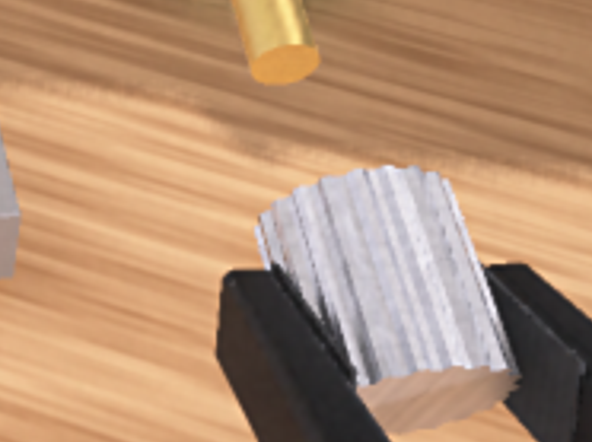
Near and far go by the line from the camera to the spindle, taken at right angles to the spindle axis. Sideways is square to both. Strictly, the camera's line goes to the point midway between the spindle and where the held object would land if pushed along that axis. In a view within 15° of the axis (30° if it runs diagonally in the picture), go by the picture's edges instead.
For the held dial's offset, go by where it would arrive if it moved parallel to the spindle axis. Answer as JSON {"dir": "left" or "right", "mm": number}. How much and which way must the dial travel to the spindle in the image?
{"dir": "left", "mm": 2.2}
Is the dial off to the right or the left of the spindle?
It's off to the right.
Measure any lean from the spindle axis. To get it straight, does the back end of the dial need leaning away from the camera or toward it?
Toward the camera
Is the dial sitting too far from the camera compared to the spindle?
Yes
